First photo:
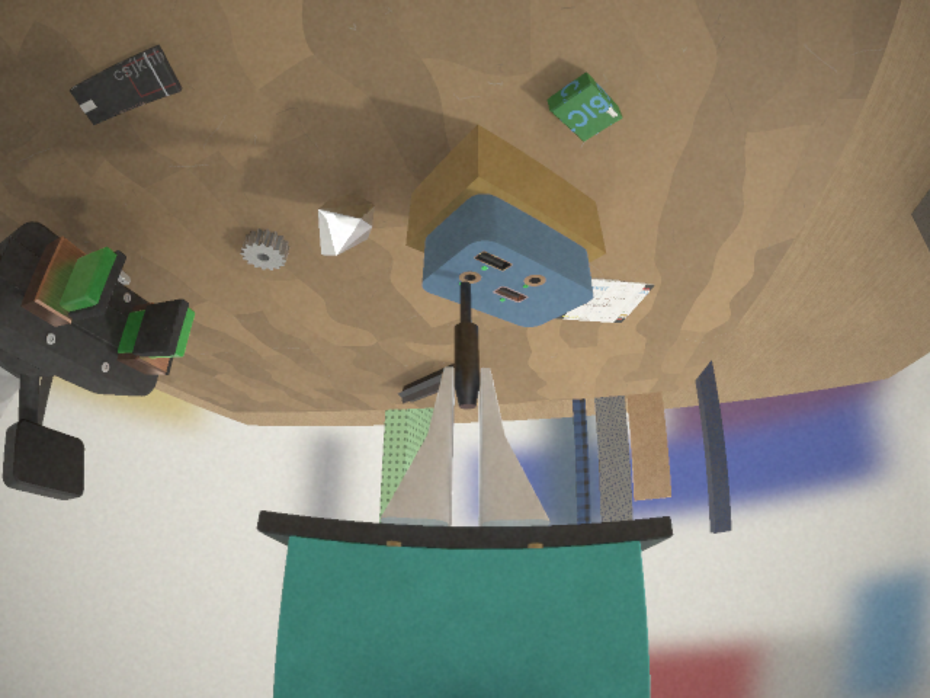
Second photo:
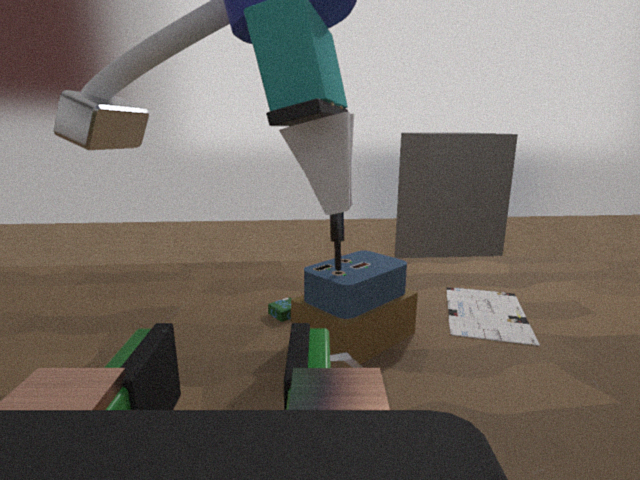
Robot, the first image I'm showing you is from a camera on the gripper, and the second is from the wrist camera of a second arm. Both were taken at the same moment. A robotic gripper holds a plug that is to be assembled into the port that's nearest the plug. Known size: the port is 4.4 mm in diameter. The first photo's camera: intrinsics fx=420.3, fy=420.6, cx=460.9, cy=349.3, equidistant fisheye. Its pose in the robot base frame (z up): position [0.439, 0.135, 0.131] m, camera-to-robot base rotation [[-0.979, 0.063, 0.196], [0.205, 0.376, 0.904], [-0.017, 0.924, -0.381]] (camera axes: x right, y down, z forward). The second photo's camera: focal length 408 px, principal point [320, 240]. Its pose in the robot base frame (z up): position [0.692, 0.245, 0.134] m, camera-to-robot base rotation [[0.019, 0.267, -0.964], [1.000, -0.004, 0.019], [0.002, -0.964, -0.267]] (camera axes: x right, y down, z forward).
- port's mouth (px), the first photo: [470, 277]
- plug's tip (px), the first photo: [465, 283]
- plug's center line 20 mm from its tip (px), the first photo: [466, 333]
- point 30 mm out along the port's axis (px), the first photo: [469, 355]
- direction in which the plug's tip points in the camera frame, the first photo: [-0.01, -0.91, 0.42]
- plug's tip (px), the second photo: [338, 270]
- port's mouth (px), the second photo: [338, 273]
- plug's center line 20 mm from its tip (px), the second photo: [337, 237]
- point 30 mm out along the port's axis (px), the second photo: [339, 223]
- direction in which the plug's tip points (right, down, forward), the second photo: [0.04, 0.97, 0.23]
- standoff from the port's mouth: 2 mm
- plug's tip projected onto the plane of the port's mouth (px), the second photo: [338, 274]
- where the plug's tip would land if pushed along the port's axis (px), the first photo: [465, 277]
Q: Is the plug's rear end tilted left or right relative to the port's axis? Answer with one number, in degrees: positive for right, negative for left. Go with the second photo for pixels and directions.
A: -2.3
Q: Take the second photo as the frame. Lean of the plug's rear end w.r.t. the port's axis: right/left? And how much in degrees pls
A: left, 2.3°
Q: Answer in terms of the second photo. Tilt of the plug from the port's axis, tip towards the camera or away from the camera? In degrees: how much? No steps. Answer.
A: towards, 2.0°
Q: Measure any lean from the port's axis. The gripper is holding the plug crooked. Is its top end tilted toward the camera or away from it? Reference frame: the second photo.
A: away
